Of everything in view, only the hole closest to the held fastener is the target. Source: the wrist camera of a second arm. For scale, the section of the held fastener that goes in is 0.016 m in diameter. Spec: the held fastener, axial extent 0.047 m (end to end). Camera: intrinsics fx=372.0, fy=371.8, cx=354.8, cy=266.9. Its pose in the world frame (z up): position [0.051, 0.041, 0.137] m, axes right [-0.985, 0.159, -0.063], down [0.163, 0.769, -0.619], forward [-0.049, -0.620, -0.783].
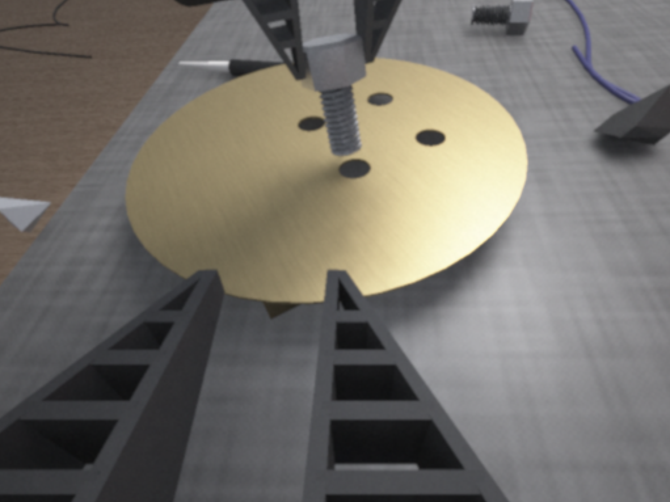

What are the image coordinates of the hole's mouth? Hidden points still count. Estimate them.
(354, 168)
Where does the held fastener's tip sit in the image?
(346, 150)
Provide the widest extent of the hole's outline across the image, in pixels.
32 px
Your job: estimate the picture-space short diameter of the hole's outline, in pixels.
20 px
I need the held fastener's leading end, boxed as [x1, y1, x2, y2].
[331, 144, 360, 156]
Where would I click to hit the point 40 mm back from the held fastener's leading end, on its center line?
(330, 59)
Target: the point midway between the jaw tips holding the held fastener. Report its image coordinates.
(332, 67)
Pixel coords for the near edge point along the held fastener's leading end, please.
(346, 155)
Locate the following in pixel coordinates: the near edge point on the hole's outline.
(355, 178)
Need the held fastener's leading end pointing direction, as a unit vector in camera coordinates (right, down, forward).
[0.16, 0.77, 0.62]
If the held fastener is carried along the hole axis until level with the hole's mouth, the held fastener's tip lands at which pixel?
(347, 164)
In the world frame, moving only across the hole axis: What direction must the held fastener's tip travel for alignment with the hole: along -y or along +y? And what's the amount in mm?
+y, 4.3 mm
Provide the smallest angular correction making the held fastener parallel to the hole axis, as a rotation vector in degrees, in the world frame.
[-14, -3, 0]
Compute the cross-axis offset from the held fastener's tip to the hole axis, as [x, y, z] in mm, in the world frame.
[-2.9, 4.3, 0.0]
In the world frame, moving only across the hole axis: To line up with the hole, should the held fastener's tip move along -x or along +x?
-x
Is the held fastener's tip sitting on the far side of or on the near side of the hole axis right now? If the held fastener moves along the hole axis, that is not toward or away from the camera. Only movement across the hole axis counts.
far side
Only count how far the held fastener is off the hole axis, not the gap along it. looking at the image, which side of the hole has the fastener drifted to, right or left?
left
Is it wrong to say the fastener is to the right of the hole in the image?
Yes
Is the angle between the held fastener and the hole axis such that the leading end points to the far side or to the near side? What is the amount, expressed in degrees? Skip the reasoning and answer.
near side, 13°
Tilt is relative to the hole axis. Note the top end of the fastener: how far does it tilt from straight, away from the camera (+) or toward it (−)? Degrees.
13°
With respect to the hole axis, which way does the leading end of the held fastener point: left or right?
right
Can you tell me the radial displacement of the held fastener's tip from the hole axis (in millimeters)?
5.2 mm
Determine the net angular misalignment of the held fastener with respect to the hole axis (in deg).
14°
